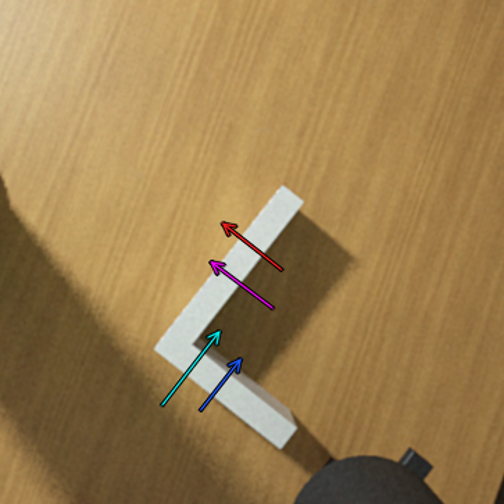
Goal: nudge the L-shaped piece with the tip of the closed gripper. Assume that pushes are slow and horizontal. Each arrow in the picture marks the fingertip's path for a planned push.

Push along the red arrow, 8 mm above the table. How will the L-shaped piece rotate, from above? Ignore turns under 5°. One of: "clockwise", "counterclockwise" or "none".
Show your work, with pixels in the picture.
The push goes from (281, 269) to (223, 223).
In the picture, it goes mostly left.
The center of mass is at (231, 318).
The push's line passes above the center of mass.
Pushing left, above the center of mass, turns it counterclockwise.
Answer: counterclockwise
